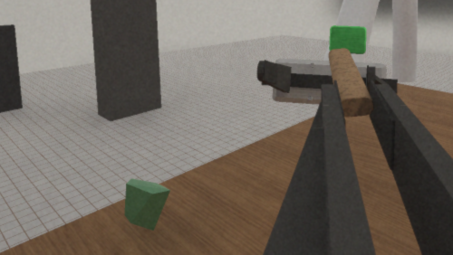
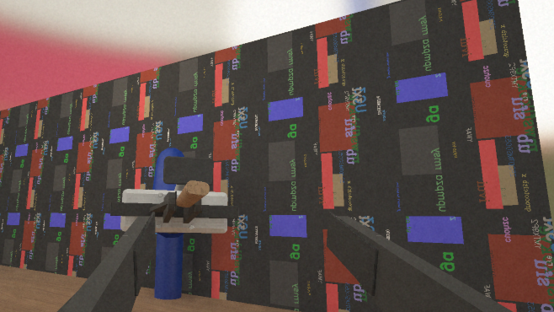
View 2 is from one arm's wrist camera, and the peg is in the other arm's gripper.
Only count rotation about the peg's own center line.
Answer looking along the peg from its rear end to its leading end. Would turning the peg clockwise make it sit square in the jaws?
Yes
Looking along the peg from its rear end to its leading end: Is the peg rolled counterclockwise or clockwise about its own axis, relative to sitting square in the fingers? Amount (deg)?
Counterclockwise, 6 degrees
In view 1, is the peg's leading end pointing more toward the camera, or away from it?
Away
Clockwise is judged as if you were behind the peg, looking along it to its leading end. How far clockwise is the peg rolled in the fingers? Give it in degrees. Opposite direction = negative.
-6
